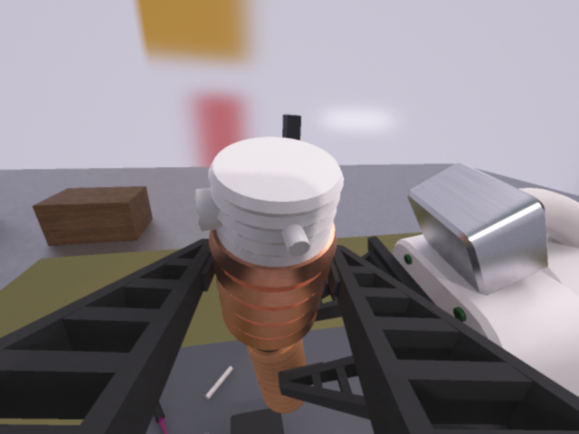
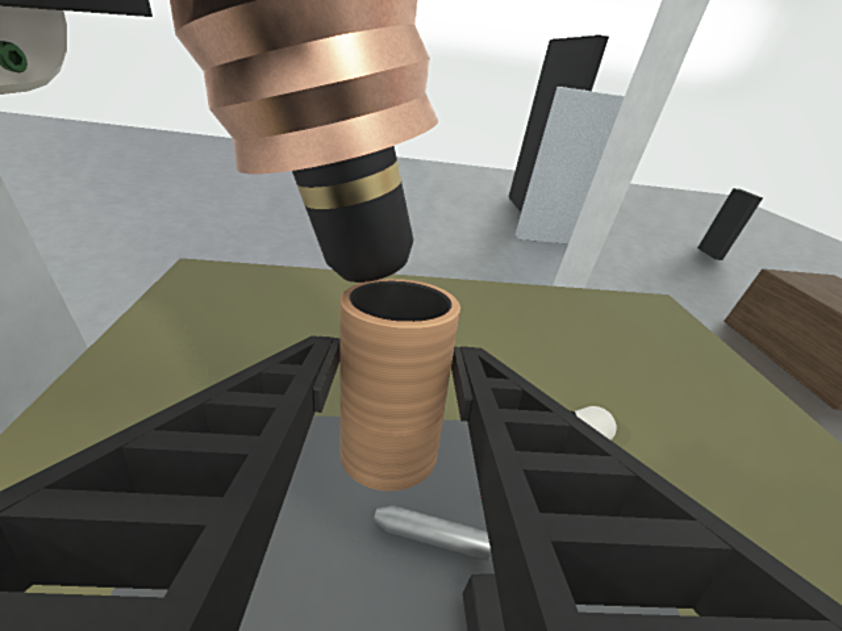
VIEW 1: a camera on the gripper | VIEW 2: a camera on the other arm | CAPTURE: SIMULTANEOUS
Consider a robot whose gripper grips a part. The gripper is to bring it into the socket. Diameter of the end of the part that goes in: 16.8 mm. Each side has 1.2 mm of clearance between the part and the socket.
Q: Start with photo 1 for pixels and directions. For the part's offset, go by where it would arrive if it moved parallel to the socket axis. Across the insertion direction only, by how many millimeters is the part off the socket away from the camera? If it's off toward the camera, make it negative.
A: -6 mm

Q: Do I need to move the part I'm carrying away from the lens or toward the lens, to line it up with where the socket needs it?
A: I need to move it away from the lens.

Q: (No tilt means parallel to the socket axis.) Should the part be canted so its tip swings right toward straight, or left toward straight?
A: Right

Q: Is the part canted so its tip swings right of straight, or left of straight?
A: Left

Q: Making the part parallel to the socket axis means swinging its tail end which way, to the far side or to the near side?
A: far side
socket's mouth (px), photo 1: (272, 330)
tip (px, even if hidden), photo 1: (268, 330)
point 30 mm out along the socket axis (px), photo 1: (258, 273)
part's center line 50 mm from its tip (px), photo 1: (273, 242)
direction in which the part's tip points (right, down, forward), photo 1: [-0.07, 0.75, 0.65]
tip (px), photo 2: (373, 263)
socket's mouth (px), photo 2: (401, 298)
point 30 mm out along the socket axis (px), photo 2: (414, 129)
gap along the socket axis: 6 mm
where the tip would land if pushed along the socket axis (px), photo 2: (372, 295)
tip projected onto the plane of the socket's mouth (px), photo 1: (271, 342)
